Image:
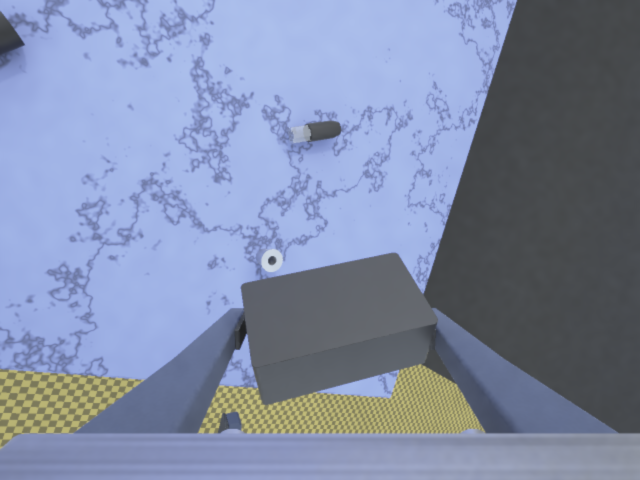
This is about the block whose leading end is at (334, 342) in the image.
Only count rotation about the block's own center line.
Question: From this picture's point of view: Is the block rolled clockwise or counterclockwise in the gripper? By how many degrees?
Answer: Counterclockwise, 15°

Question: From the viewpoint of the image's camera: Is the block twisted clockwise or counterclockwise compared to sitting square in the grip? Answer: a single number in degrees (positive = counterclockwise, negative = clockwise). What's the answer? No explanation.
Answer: 15

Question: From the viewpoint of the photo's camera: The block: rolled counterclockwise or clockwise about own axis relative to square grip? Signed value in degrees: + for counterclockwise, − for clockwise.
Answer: 15

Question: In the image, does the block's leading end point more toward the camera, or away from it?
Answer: Away
